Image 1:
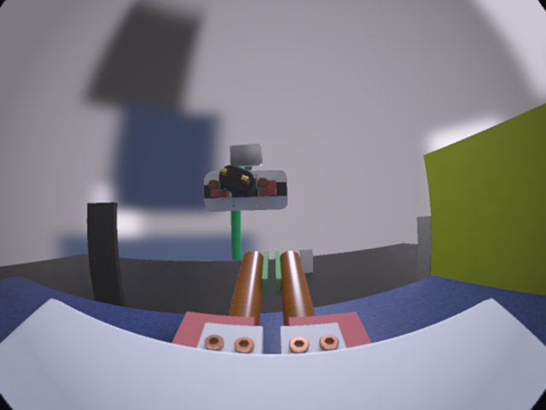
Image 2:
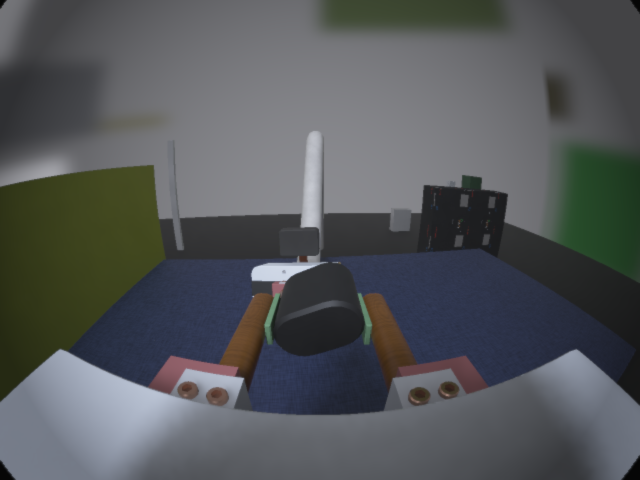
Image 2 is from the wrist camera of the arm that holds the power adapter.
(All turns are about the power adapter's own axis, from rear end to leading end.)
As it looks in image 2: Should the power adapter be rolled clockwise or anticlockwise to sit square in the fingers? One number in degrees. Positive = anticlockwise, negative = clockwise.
-23
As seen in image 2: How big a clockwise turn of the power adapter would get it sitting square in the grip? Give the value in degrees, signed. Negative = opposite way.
23
